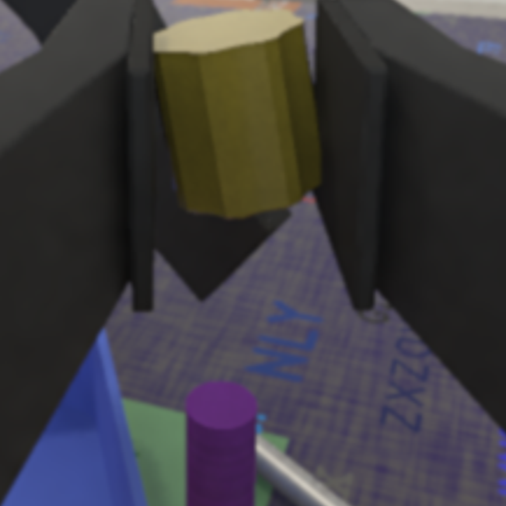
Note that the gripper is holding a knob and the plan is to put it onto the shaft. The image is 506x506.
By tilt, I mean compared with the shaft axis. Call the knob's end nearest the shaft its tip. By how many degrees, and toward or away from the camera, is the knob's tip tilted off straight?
2 degrees, toward the camera.

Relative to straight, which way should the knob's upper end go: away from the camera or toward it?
Its upper end should go toward the camera.

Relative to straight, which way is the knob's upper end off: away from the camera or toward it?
Its upper end is off away from the camera.

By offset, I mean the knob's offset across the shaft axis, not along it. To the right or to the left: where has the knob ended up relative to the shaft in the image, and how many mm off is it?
To the right, 2.9 mm

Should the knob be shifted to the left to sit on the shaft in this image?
Yes

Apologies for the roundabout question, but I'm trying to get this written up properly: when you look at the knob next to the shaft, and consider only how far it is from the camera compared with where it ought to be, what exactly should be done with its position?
Move it farther from the camera

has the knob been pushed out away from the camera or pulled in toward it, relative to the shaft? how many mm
pulled in toward the camera, 3.3 mm

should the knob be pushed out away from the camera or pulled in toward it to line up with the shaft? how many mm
pushed out away from the camera, 3.3 mm

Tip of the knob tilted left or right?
Right
